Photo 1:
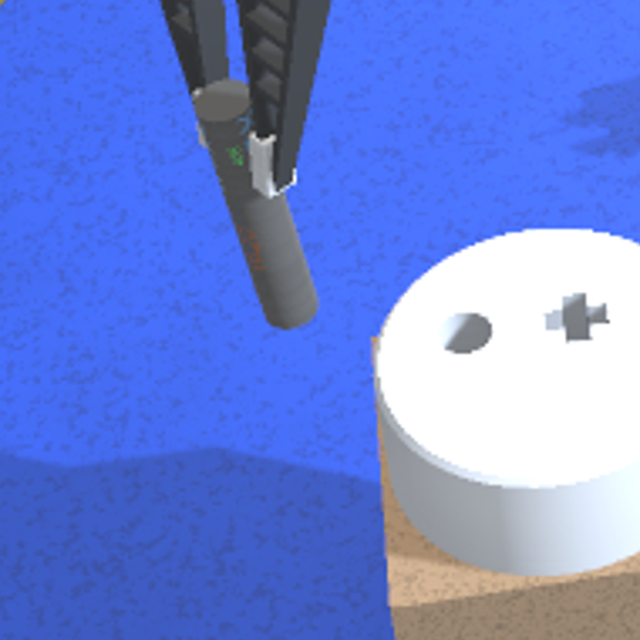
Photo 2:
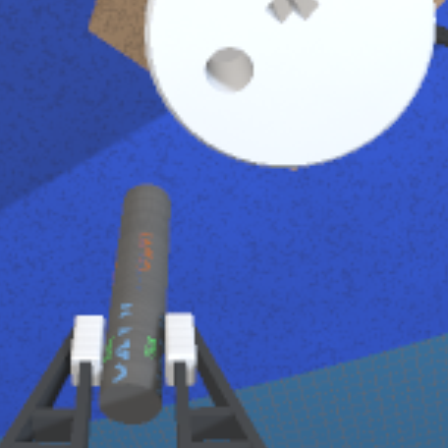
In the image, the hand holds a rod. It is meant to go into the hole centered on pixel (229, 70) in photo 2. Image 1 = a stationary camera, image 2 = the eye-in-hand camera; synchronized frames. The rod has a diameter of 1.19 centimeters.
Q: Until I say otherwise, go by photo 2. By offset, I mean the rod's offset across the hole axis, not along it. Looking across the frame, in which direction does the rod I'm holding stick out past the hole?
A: To the left.
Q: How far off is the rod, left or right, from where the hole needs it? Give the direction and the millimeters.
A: 22.5 mm left
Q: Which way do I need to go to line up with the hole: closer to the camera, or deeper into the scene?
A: Closer to the camera.
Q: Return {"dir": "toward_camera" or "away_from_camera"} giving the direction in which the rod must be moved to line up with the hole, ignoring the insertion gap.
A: {"dir": "toward_camera"}
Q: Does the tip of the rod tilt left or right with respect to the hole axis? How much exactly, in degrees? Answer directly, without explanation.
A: 2° right
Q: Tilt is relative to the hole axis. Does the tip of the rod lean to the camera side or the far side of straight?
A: It leans to the camera side, by 5°.
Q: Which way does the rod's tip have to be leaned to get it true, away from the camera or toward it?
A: Away
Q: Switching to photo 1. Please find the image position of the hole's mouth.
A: (465, 332)
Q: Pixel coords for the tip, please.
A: (291, 308)
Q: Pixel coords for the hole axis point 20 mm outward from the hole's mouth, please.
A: (456, 271)
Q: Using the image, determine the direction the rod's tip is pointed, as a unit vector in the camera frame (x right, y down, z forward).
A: [0.07, 0.74, 0.67]
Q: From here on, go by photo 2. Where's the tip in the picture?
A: (147, 203)
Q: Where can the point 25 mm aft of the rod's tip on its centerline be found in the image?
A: (141, 268)
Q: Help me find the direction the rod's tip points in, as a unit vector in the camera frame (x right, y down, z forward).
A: [0.03, -0.51, 0.86]
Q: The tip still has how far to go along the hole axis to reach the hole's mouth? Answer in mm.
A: 16.3 mm
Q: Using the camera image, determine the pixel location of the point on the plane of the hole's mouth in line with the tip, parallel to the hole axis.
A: (148, 173)
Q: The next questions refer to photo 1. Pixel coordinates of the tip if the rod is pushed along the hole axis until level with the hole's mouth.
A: (301, 358)
